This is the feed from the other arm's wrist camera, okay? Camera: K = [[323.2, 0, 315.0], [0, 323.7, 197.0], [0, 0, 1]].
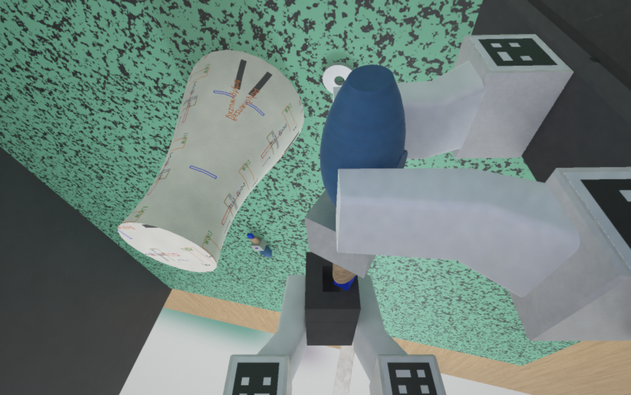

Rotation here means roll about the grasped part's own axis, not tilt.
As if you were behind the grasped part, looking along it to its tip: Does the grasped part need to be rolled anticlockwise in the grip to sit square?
Yes
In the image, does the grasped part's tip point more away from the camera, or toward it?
Away
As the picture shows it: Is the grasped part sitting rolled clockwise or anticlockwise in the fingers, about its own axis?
Clockwise
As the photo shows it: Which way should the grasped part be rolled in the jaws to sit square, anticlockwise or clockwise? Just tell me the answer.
Anticlockwise
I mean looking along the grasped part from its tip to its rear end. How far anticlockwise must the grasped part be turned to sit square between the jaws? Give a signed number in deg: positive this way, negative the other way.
-30
